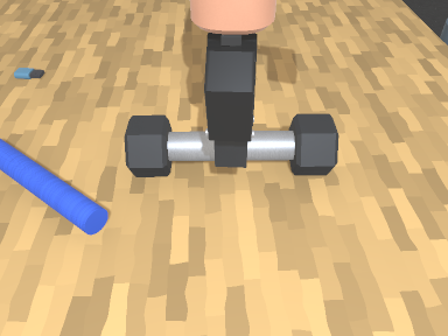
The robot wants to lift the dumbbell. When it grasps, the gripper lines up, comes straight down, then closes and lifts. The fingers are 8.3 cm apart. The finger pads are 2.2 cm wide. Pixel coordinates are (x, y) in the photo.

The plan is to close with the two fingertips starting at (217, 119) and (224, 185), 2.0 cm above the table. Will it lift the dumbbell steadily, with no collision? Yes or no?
Yes
